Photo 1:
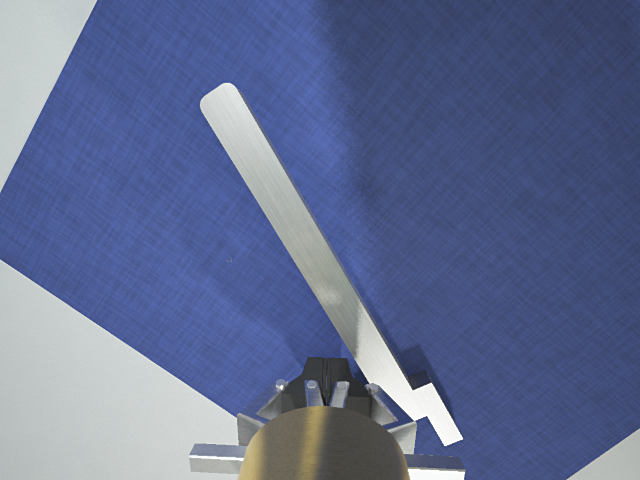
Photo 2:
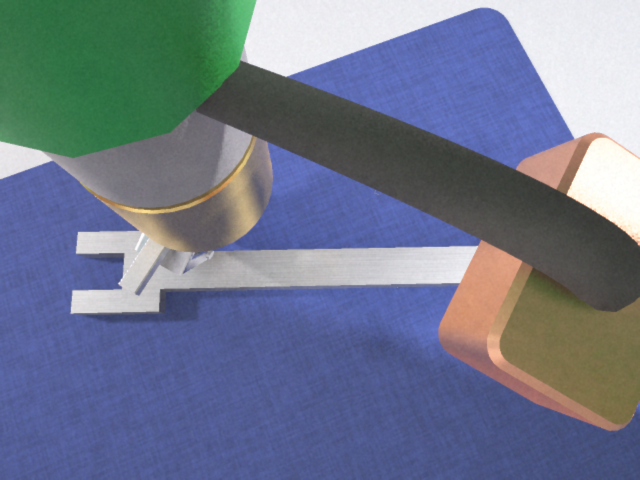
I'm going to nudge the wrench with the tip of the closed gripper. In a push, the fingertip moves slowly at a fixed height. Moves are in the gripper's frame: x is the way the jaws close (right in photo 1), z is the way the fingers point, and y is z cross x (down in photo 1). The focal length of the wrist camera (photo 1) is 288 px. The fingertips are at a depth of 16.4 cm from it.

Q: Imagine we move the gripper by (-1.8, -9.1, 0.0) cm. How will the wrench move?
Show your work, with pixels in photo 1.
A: The push goes from (326, 372) to (294, 212).
In photo 1, it goes mostly up.
The center of mass is at (346, 308).
The push's line passes left of the center of mass.
Pushing up, left of the center of mass, turns it clockwise.
Answer: It slides, and turns clockwise by about 5° (seen from above).
